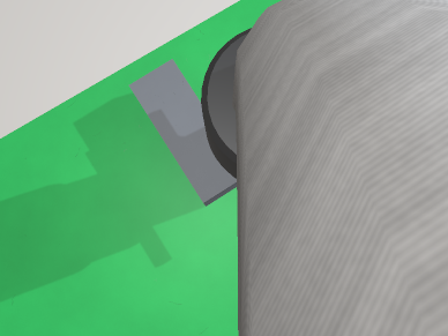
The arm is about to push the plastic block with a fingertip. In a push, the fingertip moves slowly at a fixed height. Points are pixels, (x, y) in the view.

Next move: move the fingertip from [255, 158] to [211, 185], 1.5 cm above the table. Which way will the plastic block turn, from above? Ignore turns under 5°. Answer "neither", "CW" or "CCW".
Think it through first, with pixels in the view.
In the view, it goes mostly left.
The center of mass is at [190, 136].
The push's line passes below the center of mass.
Pushing left, below the center of mass, turns it clockwise.
Answer: CW
